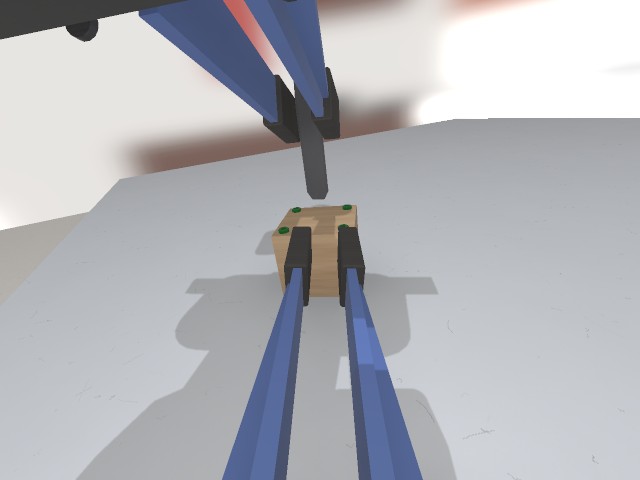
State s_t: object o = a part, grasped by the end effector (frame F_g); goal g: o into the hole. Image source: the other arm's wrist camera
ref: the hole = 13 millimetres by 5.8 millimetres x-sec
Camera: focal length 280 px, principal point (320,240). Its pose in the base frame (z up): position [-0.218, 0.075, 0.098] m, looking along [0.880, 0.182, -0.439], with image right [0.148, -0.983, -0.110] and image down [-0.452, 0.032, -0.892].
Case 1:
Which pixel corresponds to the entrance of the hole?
(323,218)
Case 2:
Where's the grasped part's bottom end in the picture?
(318,198)
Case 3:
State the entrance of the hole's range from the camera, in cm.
15.9 cm
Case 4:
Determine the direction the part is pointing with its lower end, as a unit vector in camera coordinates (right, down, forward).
[0.11, 0.89, 0.44]
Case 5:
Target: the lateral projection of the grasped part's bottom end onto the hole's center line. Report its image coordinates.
(321,194)
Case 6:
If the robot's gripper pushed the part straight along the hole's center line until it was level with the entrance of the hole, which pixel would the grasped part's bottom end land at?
(321,223)
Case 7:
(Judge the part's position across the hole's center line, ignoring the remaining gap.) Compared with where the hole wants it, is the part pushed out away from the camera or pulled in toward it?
Pulled in
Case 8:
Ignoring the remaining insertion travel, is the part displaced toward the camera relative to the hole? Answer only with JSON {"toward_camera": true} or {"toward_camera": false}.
{"toward_camera": true}
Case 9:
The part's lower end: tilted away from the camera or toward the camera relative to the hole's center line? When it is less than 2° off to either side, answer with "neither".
neither
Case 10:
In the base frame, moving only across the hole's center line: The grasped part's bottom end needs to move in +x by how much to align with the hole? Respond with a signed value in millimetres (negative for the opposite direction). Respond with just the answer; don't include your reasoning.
+8
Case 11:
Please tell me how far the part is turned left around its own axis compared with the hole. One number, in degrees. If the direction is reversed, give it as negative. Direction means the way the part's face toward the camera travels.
+10
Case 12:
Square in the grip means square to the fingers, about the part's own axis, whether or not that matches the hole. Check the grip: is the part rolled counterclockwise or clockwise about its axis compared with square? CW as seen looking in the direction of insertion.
Clockwise
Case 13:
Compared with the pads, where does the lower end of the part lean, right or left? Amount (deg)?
0°
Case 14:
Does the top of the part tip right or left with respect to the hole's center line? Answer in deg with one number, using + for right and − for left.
0
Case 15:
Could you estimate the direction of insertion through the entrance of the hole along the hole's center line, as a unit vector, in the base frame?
[0.00, 0.00, -1.00]
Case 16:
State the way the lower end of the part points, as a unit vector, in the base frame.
[0.00, 0.00, -1.00]
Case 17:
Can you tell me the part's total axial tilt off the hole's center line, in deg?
0°
